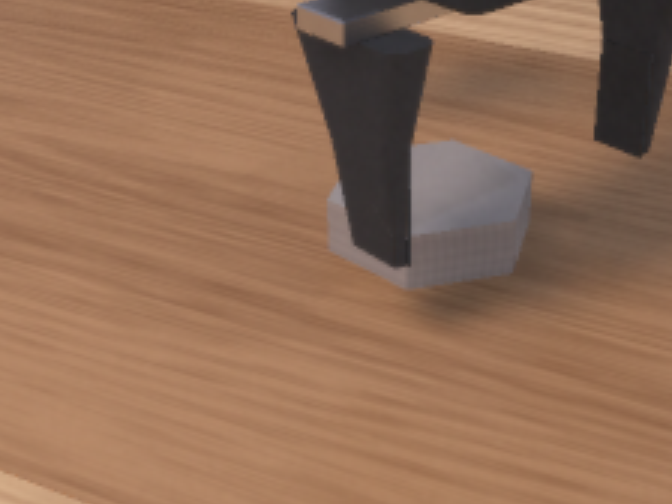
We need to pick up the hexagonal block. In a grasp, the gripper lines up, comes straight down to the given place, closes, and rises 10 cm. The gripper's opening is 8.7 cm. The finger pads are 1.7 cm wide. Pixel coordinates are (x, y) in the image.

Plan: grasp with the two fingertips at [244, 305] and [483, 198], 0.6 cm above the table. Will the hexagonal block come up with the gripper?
No
